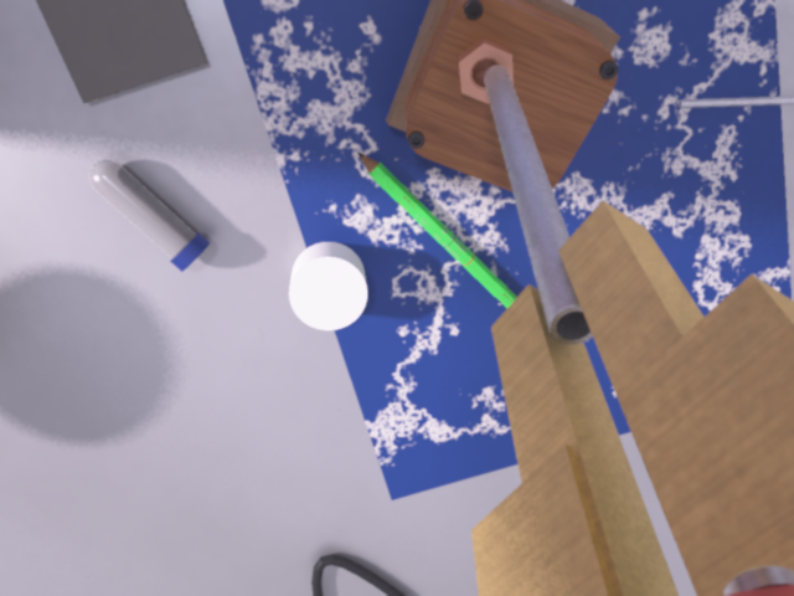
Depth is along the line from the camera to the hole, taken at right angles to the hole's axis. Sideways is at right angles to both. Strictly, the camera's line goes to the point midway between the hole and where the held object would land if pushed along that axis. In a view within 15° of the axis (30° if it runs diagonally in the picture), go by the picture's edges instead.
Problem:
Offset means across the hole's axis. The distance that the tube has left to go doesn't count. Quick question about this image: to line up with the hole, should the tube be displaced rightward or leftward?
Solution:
It should be displaced leftward.
